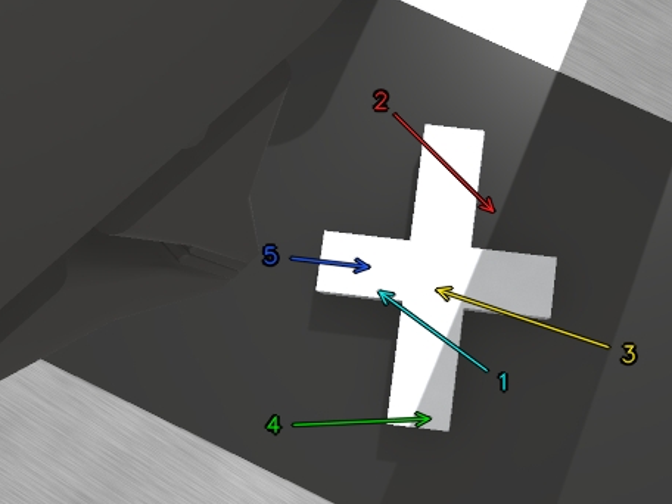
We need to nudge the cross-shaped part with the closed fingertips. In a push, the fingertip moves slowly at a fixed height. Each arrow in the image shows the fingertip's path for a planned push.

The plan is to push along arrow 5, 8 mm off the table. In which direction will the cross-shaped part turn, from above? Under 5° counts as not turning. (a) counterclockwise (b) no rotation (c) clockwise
b
